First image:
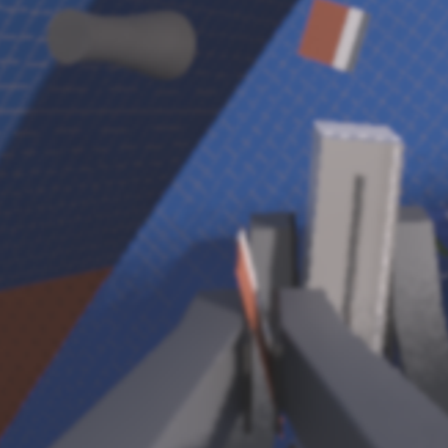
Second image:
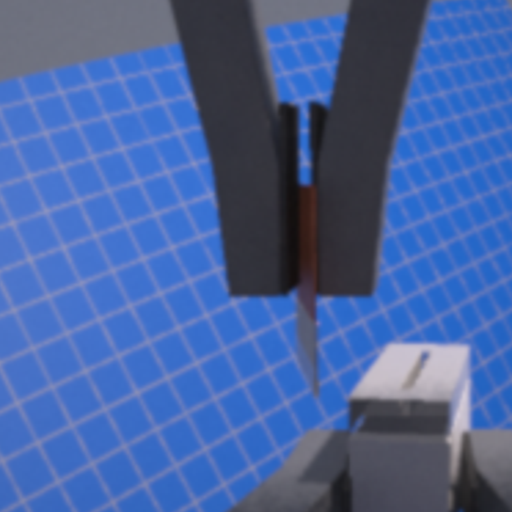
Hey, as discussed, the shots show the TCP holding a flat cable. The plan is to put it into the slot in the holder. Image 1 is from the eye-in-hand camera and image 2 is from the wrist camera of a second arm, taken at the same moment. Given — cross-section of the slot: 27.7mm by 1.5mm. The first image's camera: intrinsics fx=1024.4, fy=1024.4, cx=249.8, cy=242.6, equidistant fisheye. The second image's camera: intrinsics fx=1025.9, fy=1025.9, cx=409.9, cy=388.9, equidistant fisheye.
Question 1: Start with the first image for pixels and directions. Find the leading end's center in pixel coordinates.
[260, 300]
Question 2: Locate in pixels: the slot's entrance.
[352, 257]
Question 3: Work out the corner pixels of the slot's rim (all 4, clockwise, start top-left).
[355, 176], [364, 177], [348, 335], [340, 334]
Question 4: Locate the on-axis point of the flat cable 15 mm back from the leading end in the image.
[260, 328]
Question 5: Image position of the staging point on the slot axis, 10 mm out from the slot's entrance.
[358, 272]
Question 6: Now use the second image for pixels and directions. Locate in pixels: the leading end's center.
[306, 376]
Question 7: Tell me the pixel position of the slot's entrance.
[416, 368]
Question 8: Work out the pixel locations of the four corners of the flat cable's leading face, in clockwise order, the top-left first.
[296, 359], [300, 359], [318, 396], [313, 396]
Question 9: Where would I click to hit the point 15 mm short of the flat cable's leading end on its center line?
[305, 274]
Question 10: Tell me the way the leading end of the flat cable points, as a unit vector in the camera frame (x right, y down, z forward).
[0.00, 0.97, 0.22]
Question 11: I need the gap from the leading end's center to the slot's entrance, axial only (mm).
0.2
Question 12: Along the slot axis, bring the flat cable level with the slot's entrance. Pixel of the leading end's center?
[306, 377]
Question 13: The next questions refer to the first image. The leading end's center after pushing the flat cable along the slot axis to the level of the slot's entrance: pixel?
[260, 300]
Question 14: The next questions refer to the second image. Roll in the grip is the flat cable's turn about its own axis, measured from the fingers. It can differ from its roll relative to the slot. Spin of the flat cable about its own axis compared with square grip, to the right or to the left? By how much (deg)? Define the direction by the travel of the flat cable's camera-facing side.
13.1° right
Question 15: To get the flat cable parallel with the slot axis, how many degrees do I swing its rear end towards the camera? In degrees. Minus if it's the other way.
0.1
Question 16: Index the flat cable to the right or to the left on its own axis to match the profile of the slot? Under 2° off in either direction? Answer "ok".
left
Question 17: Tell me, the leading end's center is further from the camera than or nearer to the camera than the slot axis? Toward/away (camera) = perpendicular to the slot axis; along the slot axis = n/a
nearer
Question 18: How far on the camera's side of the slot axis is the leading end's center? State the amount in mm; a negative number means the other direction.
6.1
